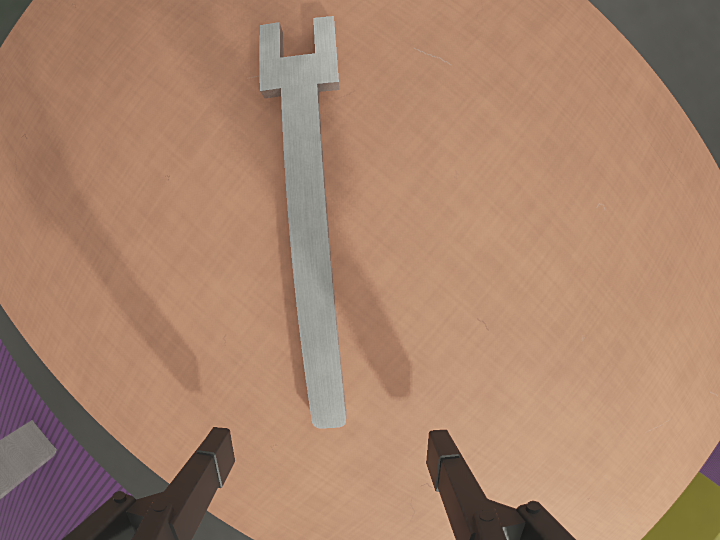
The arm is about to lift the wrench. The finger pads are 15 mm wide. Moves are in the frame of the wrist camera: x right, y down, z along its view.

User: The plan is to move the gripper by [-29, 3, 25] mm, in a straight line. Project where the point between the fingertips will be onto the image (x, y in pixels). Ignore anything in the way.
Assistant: [274, 428]

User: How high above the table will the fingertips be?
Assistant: -6 mm

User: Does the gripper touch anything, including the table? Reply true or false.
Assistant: true
